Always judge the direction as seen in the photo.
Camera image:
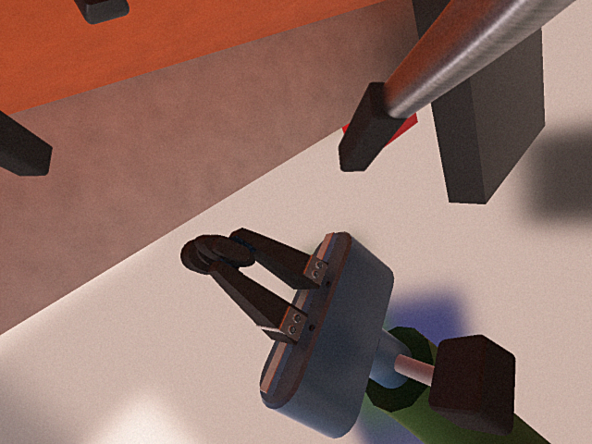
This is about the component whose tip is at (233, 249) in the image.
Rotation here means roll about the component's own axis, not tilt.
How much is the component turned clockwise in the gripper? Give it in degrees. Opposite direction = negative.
-12
